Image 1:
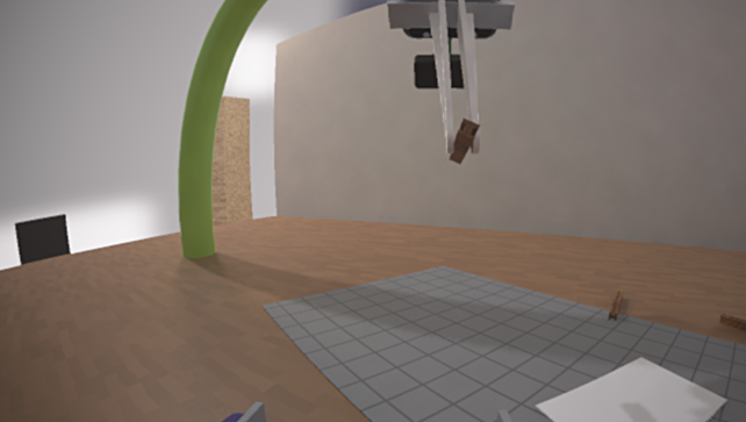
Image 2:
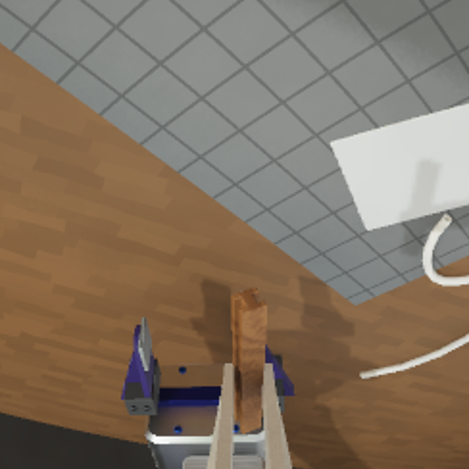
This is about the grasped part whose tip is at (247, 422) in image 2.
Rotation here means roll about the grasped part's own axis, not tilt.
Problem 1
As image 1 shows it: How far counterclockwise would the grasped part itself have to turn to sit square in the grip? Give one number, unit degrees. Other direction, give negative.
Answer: 24
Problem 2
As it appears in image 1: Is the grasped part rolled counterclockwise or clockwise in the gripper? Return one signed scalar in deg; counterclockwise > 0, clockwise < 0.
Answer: -24
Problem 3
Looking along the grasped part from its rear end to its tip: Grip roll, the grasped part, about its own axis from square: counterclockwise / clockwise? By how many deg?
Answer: Counterclockwise, 24 degrees
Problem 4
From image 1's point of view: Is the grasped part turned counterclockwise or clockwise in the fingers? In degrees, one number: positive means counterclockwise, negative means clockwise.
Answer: -24
